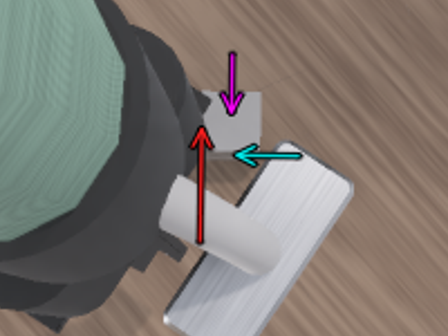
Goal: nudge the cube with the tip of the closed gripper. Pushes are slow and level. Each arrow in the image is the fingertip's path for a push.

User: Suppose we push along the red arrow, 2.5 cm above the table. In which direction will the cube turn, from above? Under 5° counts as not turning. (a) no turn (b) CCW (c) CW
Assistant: c
